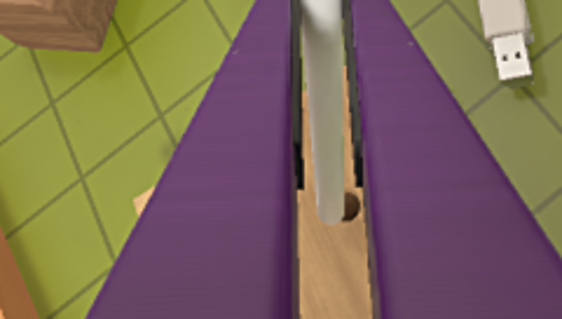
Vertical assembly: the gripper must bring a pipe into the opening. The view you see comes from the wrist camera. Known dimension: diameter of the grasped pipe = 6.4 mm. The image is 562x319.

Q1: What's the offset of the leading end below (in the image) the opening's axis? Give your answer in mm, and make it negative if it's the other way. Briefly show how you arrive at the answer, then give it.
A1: Leading end at (330, 210), opening at (346, 206)
Gap along the axis ≈ 8.7 mm
Pushed straight in, it lands at (343, 220)
Its miss has a component of 13.7 px toward the bottom of the picture
Scale that way ≈ 4.36 px/mm
Offset = 13.7 / 4.36 = 3.1 mm
Final answer: 3.1
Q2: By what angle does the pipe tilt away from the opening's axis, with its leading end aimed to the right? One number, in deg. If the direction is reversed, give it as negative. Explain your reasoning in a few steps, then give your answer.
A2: Leading end at (330, 210)
50 mm back along its center line: (326, 128)
If it were straight, that would be at (240, 139)
The difference has a component of 81.1 px to the right
At about 4.83 px/mm, that's 81.1 / 4.83 = 16.8 mm
Its back end leans asin(16.8 / 50) = 20° that way, so its leading end points to the left
Final answer: -20
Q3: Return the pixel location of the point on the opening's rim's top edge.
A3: (345, 191)
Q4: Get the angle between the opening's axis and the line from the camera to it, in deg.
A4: 25°
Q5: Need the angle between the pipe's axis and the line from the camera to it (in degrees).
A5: 17°
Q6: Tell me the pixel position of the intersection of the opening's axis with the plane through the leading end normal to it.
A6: (333, 195)
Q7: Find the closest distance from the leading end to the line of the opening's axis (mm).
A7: 3.2 mm
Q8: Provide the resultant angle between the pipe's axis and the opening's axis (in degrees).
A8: 20°
